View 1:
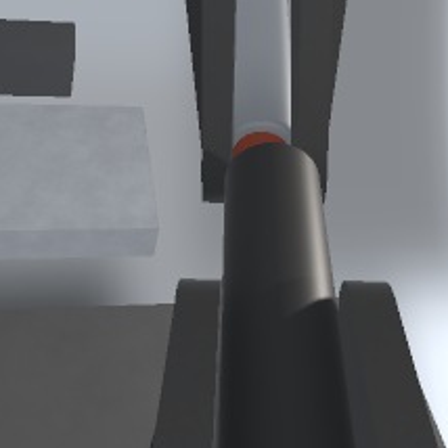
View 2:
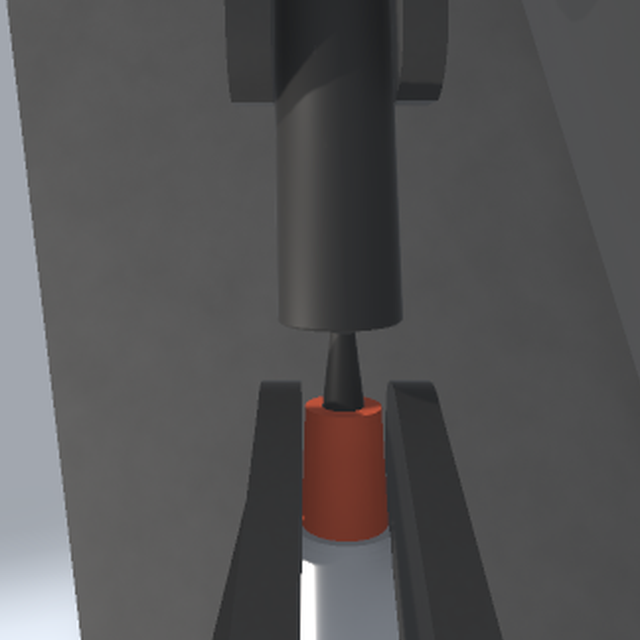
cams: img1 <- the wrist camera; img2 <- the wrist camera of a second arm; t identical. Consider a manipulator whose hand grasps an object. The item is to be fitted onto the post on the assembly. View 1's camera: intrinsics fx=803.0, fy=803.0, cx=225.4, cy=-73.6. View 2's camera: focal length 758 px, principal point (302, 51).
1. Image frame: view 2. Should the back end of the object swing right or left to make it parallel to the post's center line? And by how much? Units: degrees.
right, 0.9°
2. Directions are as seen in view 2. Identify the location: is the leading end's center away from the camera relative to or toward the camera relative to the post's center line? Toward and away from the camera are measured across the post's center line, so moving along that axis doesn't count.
toward
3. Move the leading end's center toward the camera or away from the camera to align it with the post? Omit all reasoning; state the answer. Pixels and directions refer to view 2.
away
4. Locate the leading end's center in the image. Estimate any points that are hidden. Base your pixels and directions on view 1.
(272, 179)
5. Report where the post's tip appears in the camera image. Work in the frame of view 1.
(262, 245)
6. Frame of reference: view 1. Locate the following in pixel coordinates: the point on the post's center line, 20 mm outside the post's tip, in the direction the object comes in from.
(264, 358)
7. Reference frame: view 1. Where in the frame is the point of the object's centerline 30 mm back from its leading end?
(282, 368)
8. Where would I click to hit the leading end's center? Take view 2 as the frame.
(340, 321)
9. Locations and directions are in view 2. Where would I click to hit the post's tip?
(342, 331)
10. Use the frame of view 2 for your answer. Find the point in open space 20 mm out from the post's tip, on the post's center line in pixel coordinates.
(340, 168)
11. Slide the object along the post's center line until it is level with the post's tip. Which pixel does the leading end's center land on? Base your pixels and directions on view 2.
(340, 360)
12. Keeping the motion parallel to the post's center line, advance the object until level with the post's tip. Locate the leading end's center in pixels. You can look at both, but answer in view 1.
(271, 162)
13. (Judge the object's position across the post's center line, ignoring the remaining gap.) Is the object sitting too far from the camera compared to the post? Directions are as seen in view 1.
No
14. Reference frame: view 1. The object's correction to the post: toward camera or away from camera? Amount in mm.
Away from camera, 15.1 mm.
